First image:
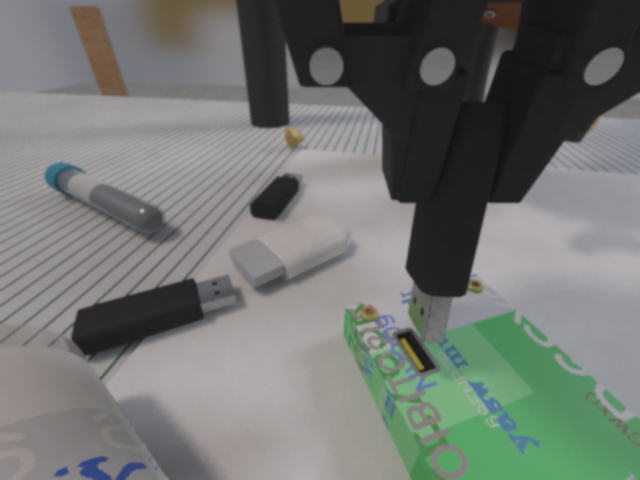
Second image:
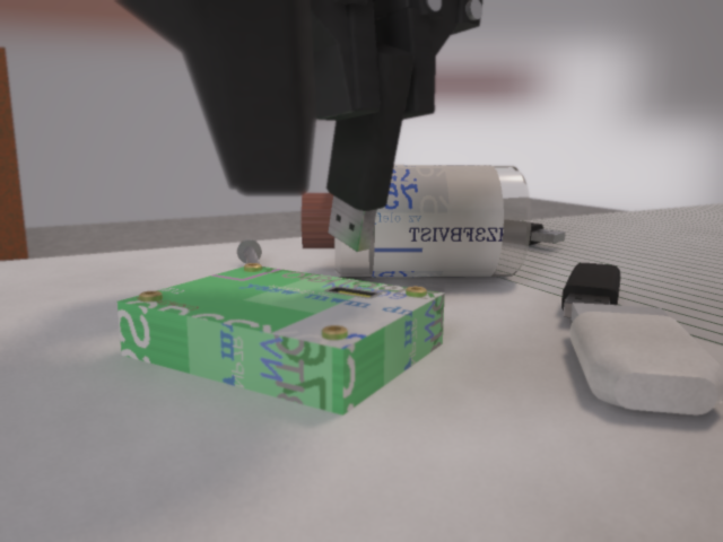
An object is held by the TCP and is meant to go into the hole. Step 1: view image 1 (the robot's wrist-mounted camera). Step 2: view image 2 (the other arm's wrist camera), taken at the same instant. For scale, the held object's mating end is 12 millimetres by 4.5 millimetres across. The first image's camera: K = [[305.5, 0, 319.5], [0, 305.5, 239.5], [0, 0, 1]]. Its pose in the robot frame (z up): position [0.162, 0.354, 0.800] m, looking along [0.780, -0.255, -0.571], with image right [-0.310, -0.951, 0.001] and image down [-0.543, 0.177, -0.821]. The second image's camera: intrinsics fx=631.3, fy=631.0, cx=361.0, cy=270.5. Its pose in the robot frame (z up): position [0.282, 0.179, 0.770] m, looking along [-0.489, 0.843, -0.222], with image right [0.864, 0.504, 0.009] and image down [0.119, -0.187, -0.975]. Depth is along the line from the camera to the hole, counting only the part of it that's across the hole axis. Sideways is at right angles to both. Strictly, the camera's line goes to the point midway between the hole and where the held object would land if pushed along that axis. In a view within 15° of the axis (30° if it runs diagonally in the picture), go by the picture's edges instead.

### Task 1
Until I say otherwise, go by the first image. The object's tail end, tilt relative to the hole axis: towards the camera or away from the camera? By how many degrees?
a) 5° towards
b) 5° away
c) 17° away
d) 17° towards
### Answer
c
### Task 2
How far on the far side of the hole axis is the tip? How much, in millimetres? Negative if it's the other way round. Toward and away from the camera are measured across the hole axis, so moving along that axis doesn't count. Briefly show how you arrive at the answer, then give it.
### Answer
The first image: tip at (423, 327), hole at (415, 350)
The second image: tip at (348, 241), hole at (352, 292)
Let g be the gap along the axis, d the offset away from the first image's camera, and s the offset to the right in the first image
s ≈ 0.5 mm
In the first image it looks 5.6 mm out along the axis: 0.62 g + 0.78 d = 5.6
In the second image it looks 13.1 mm out along the axis: 0.97 g - 0.25 d - 0.06 s = 13.1
Solving: g = 12.8 mm, d = -3.0 mm
Answer: -3.0
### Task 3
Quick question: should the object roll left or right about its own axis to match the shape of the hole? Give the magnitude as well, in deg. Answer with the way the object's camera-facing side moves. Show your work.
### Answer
Across its tip, its midline runs from (414, 327) to (433, 328)
Matched to the hole, that would run from (415, 329) to (431, 326)
So it's rolled about 18° left
Answer: Right, 18°
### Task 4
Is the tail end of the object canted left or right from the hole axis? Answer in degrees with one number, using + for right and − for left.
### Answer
-4
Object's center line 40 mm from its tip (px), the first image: (458, 151)
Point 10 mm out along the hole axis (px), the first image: (422, 326)
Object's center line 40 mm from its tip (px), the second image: (374, 84)
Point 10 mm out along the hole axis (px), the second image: (353, 254)
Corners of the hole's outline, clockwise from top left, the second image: (327, 291), (337, 287), (378, 293), (369, 297)
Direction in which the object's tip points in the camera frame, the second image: [-0.16, 0.87, 0.47]
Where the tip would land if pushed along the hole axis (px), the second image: (348, 289)
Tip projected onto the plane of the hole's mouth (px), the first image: (414, 360)
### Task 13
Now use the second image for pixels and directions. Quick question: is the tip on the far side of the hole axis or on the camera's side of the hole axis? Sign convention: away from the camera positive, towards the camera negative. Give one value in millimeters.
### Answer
+2.8
